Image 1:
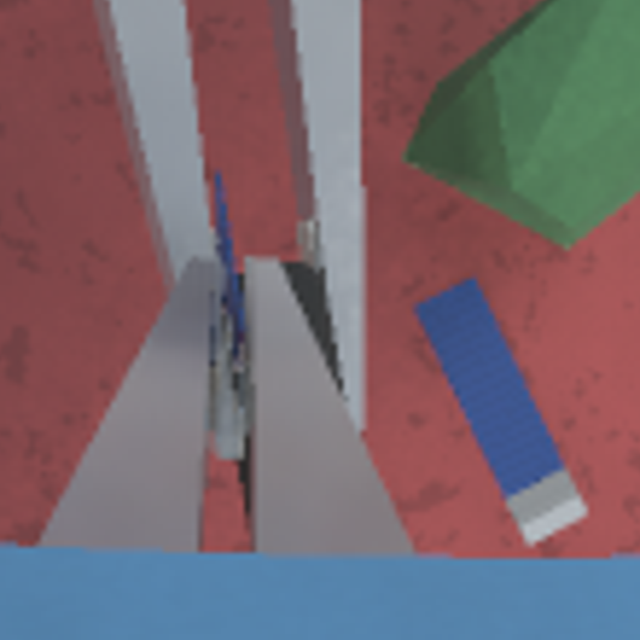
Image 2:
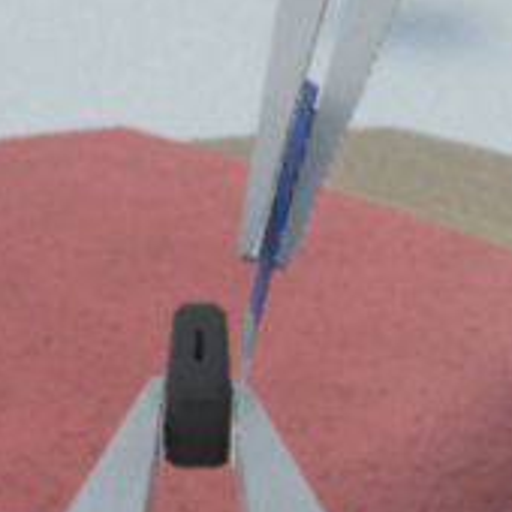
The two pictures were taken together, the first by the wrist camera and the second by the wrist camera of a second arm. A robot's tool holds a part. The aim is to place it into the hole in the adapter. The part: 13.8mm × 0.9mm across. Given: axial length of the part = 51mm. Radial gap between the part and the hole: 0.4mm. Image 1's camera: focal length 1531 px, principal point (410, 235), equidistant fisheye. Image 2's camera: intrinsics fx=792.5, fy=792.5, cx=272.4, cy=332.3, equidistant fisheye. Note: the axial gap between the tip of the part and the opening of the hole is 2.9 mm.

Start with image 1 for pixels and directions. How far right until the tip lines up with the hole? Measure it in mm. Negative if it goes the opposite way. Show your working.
Tip at (229, 315), hole at (304, 422)
Gap along the axis ≈ 2.9 mm
Pushed straight in, it lands at (224, 318)
Its miss has a component of 81.6 px left
Scale that way ≈ 8.15 px/mm
Offset = 81.6 / 8.15 = 10.0 mm
So: 10.0
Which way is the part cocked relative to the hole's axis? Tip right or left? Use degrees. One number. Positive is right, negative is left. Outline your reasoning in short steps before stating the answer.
Tip at (229, 315)
50 mm back along its center line: (229, 250)
If it were straight, that would be at (331, 232)
The difference has a component of 99.5 px left
At about 11.3 px/mm, that's 99.5 / 11.3 = 8.8 mm
Its back end leans asin(8.8 / 50) = 10° that way, so its tip points right
So: 10
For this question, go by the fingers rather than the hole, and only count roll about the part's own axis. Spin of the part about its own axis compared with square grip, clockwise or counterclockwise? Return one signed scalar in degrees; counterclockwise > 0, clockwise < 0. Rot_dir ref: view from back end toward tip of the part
11
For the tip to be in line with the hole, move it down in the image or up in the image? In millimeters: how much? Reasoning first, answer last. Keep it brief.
Tip at (229, 315), hole at (304, 422)
Gap along the axis ≈ 2.9 mm
Pushed straight in, it lands at (224, 318)
Its miss has a component of 100.9 px up in the image
Scale that way ≈ 8.26 px/mm
Offset = 100.9 / 8.26 = 12.2 mm
So: 12.2 mm down
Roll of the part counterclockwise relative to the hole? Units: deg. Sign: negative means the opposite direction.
0
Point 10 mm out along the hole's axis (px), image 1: (324, 415)
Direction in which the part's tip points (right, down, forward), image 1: [-0.12, 0.16, 0.98]
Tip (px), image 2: (241, 362)
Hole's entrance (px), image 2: (199, 344)
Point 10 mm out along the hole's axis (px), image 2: (200, 296)
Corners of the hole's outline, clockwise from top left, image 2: (195, 329), (203, 329), (203, 360), (194, 359)
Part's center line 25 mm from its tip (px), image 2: (274, 229)
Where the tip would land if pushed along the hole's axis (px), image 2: (241, 376)
